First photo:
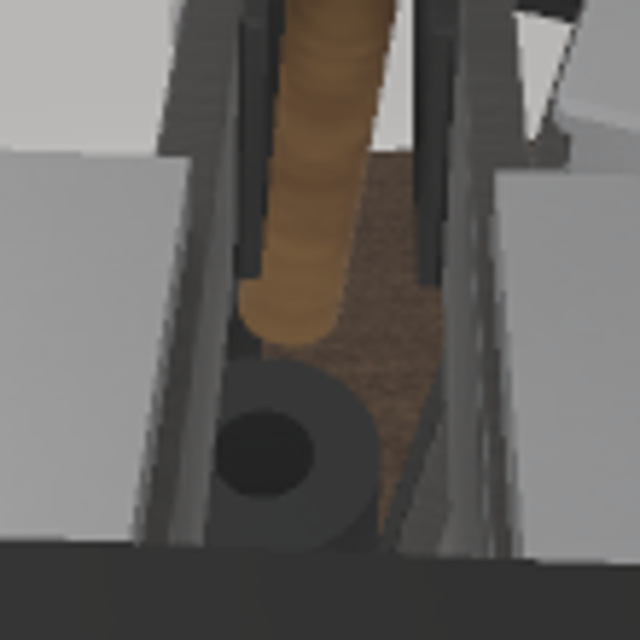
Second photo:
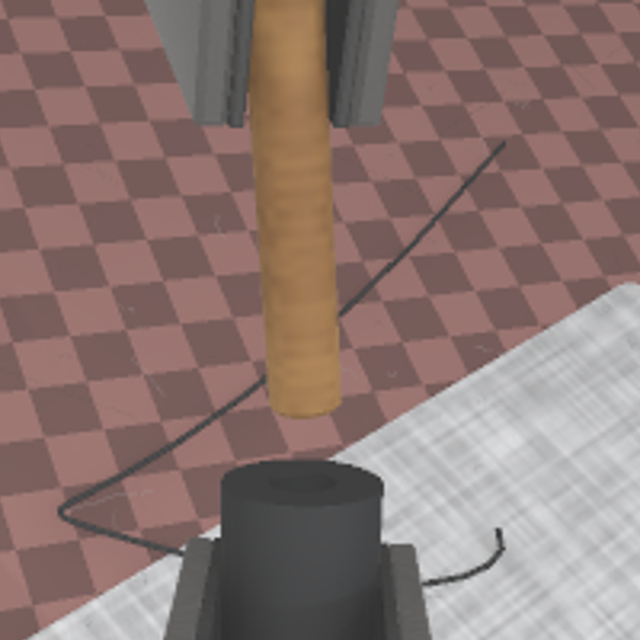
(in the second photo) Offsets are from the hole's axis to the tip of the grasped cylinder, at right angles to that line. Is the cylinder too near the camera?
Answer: Yes
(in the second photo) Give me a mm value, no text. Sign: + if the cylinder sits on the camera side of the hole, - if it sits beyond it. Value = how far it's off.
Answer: 6
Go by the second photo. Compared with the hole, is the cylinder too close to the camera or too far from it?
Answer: Too close
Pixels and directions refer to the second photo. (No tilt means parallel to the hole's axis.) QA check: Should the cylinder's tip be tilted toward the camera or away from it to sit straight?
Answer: The tip should be tilted 4° toward the camera.
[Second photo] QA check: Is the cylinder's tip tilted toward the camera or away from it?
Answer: The tip is tilted 4° away from the camera.
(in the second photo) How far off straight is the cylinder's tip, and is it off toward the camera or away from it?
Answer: 4°, away from the camera
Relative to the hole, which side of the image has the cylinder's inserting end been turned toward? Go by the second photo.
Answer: Right
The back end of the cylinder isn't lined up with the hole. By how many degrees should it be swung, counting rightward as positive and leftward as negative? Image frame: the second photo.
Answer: +5°
